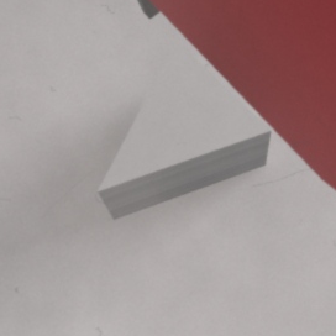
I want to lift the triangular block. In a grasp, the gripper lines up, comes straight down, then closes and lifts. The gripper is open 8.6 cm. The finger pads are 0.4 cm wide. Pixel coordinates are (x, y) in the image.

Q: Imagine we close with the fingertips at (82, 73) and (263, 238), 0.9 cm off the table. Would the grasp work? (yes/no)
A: yes
